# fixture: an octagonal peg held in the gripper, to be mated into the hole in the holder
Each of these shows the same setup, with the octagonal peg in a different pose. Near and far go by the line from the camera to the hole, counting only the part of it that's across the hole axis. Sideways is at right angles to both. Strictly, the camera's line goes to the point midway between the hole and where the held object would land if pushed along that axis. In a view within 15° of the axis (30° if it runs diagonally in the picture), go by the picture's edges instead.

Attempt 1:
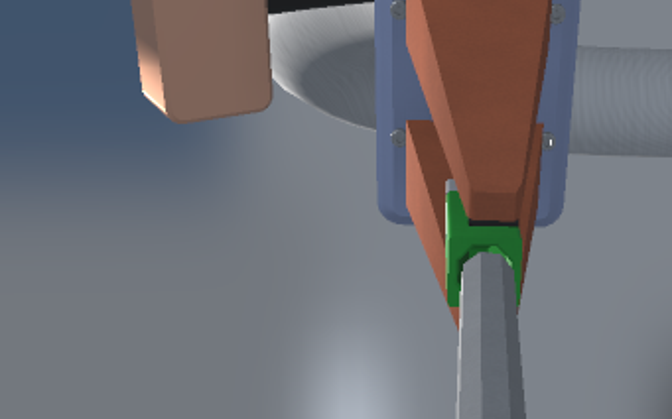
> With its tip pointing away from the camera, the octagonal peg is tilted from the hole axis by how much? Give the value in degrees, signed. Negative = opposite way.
0

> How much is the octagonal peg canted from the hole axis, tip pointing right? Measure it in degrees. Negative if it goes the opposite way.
2

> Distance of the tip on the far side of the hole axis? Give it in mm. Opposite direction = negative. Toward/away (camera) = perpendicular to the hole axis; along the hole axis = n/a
-2.4

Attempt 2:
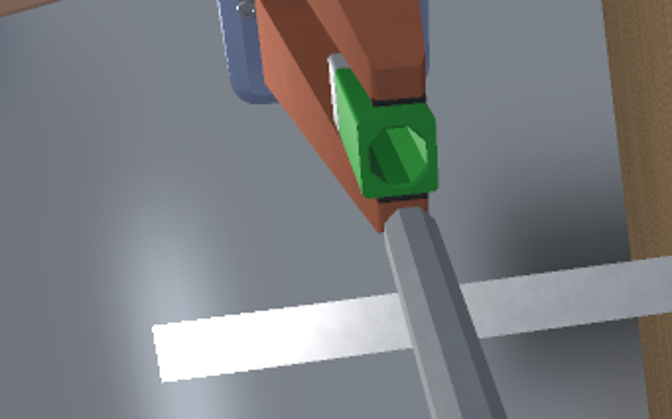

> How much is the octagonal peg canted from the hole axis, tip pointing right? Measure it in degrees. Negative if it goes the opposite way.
2

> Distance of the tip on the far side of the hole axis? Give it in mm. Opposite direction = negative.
10.0

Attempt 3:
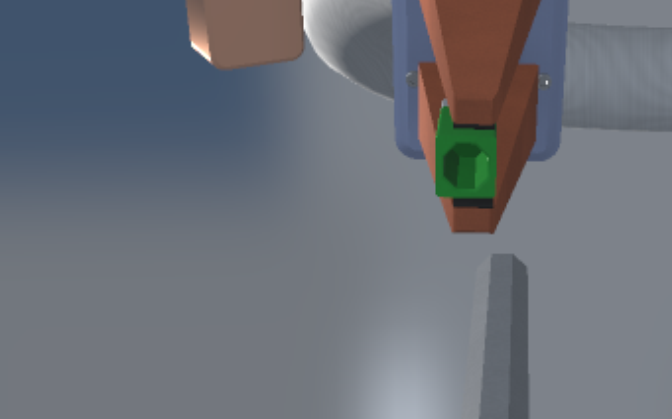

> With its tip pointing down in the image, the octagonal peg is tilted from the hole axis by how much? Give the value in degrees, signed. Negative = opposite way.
0

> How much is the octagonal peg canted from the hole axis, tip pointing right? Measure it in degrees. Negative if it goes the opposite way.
1

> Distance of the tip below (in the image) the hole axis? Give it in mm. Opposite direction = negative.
3.9
